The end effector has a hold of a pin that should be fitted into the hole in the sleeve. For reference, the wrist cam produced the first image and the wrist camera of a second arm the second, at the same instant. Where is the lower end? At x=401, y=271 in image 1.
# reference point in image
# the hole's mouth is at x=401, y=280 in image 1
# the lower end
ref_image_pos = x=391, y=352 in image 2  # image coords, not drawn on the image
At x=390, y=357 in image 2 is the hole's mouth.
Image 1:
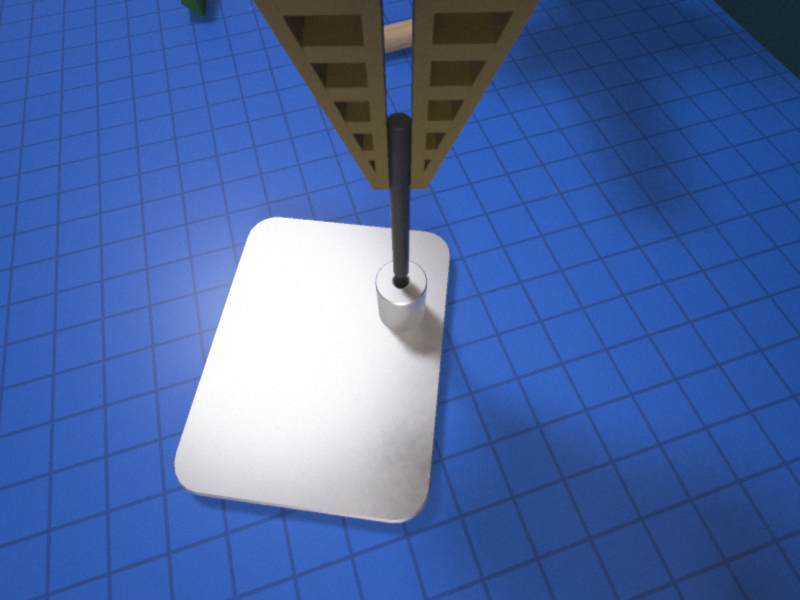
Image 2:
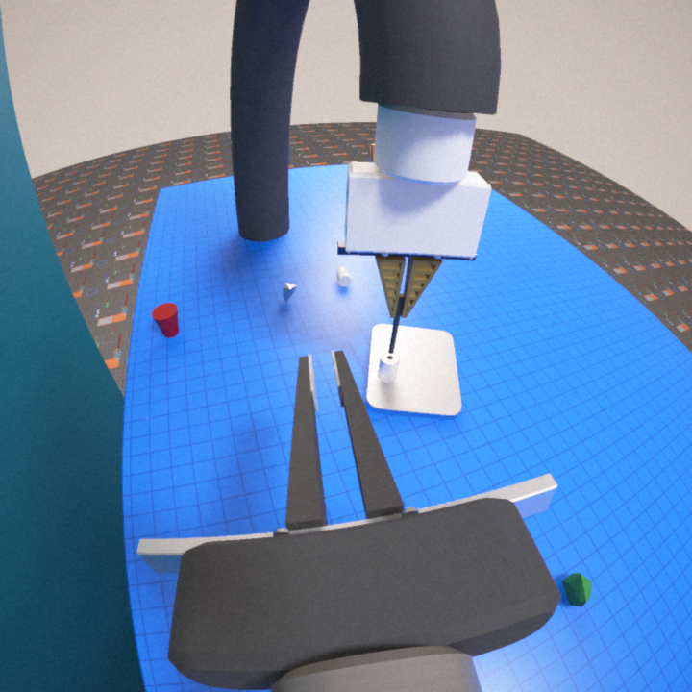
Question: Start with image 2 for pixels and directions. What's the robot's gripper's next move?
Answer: It's lined up and straight, so push it straight in.
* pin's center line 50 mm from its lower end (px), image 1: x=399, y=147
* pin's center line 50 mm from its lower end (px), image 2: x=399, y=302
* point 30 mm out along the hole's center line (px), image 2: x=394, y=329
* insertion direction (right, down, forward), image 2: [-0.03, 0.72, 0.69]
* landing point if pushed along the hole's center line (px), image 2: x=390, y=357
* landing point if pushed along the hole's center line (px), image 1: x=401, y=281
